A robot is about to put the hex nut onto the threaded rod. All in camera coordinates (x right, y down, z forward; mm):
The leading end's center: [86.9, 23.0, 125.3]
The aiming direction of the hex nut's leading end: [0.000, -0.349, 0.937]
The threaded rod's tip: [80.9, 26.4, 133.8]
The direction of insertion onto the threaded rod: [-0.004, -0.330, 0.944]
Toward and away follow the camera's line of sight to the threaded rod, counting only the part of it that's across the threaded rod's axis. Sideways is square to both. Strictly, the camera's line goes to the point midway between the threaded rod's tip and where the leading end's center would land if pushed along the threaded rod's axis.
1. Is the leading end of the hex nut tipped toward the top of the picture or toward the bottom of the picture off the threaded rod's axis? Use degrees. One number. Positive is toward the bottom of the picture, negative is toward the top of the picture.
-1
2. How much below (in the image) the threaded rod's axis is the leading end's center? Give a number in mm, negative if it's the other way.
-8.4
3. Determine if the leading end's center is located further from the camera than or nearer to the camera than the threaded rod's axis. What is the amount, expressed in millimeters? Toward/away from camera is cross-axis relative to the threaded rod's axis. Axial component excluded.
1.0 mm further
